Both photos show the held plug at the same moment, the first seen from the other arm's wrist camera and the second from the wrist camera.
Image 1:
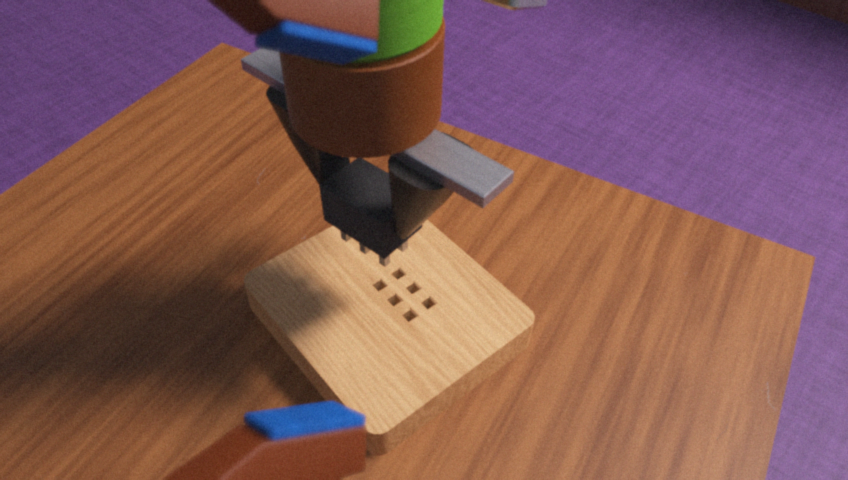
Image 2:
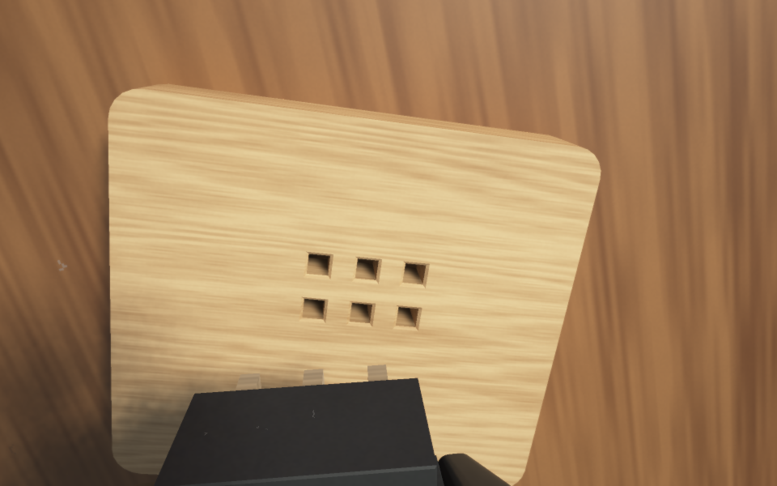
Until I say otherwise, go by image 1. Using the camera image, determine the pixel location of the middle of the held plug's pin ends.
[374, 243]
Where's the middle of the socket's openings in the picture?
[403, 293]
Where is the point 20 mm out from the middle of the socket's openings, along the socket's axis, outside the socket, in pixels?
[403, 267]
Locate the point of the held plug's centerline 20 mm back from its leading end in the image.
[372, 212]
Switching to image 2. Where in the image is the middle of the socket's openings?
[363, 292]
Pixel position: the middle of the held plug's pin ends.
[316, 404]
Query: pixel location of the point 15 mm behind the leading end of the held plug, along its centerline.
[312, 456]
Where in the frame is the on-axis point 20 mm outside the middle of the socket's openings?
[368, 329]
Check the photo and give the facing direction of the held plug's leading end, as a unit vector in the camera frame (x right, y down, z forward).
[-0.07, -0.32, 0.94]
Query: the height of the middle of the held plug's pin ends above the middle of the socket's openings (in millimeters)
35.0
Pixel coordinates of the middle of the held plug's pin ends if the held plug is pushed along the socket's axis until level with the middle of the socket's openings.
[320, 323]
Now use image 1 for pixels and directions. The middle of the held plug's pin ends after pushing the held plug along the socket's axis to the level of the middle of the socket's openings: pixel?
[376, 290]
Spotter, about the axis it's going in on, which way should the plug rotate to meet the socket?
Clockwise
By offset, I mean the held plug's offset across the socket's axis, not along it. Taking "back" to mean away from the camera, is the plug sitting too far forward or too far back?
too far back
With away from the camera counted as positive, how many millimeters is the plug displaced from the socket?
2.3 mm
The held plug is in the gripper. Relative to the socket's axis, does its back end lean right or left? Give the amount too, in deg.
1 deg left
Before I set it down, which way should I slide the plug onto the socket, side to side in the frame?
Right
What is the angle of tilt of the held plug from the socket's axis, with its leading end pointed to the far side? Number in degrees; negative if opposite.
-1
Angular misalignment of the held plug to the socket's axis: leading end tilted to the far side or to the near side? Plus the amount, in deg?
1 deg to the near side
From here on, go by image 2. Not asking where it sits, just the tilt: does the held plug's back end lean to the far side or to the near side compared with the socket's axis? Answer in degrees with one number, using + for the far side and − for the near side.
0
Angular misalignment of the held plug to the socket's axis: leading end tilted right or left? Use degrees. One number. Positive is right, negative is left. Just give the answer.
1
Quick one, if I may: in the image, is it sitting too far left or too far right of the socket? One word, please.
left
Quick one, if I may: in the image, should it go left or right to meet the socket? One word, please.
right
